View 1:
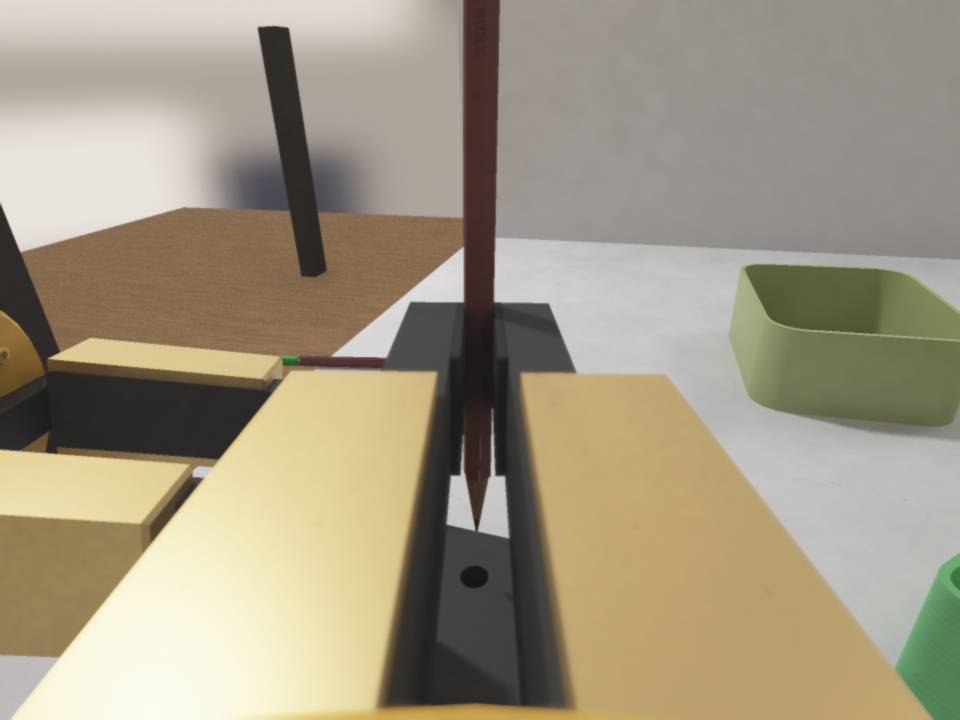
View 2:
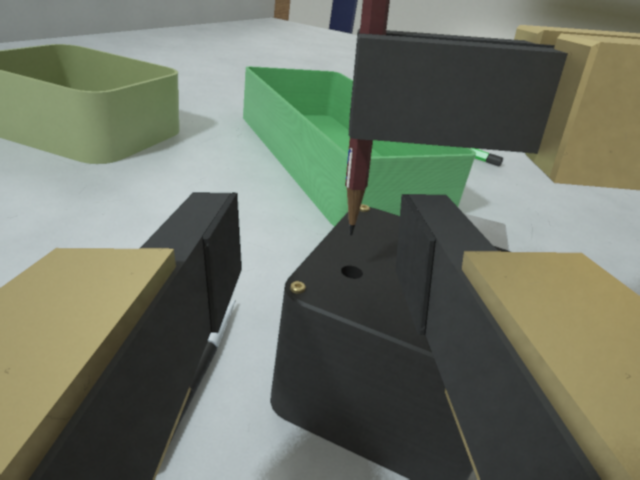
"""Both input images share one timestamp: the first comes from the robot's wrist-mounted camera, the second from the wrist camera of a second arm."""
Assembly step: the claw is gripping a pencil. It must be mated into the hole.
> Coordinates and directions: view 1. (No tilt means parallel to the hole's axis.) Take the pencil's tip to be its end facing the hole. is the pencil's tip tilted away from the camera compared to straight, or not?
no

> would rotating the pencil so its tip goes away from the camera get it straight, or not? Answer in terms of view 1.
yes

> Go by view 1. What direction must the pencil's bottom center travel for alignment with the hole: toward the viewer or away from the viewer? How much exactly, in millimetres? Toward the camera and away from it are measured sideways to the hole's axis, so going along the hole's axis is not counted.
2.6 mm toward

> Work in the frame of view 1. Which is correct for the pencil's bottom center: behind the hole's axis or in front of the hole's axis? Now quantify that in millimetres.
2.6 mm behind

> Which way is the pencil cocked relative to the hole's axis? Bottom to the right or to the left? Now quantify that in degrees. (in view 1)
2° left

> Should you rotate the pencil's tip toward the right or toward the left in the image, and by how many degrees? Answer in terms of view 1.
Toward the right, 2°
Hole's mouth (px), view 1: (474, 576)
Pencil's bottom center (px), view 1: (476, 530)
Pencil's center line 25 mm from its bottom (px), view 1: (477, 444)
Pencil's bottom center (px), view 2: (351, 235)
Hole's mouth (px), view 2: (351, 272)
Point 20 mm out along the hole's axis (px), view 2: (363, 219)
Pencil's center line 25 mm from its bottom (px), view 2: (359, 160)
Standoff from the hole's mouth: 13.3 mm
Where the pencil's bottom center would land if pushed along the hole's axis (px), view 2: (344, 268)
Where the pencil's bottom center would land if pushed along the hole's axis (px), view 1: (478, 568)

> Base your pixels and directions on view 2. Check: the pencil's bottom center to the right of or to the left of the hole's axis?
Left

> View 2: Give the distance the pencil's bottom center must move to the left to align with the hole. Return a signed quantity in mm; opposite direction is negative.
-2.8

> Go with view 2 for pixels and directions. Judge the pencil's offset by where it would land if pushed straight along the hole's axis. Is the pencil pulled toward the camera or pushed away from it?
pushed
